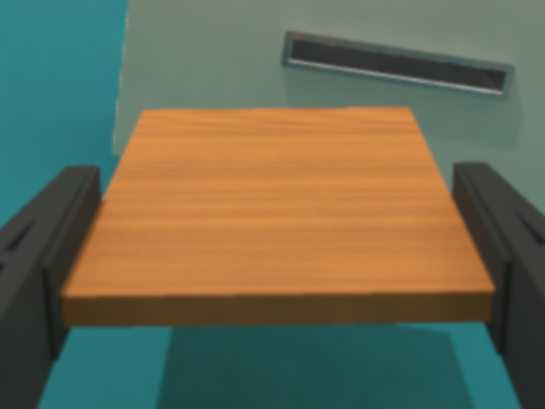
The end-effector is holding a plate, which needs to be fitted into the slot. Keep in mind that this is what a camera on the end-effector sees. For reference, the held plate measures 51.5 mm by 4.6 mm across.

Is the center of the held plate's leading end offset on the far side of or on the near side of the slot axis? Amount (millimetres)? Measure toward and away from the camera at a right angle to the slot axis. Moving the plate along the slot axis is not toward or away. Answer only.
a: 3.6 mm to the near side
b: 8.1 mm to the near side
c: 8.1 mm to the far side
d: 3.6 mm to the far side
b
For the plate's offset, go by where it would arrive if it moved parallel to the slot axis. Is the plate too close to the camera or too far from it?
Too close
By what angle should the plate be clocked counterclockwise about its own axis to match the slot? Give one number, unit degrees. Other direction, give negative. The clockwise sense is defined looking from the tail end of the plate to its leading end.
-9
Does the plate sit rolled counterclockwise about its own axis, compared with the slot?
yes
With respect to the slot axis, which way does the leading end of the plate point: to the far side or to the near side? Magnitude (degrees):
0°
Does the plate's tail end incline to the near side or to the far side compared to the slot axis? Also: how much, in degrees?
0°
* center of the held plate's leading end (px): (276, 119)
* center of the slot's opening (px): (398, 66)
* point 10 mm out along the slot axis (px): (404, 78)
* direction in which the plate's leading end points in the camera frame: [-0.02, -0.28, 0.96]
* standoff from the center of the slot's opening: 38.4 mm
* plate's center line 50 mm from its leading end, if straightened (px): (277, 243)
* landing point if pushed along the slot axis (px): (276, 64)
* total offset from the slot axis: 29.3 mm
